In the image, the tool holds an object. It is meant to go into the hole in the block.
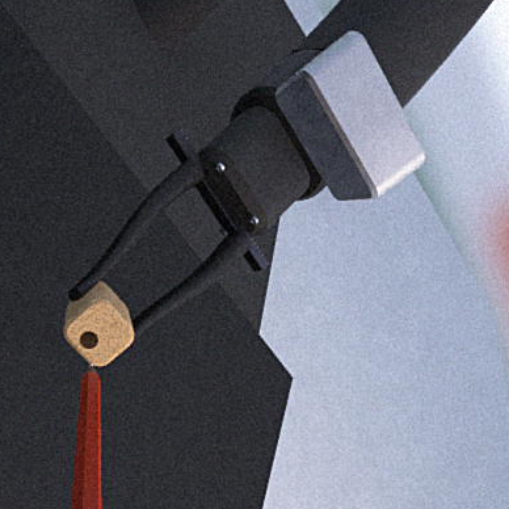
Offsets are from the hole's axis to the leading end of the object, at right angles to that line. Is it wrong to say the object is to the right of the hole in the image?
No
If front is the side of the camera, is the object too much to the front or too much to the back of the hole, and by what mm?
Too much to the back, 5.2 mm.
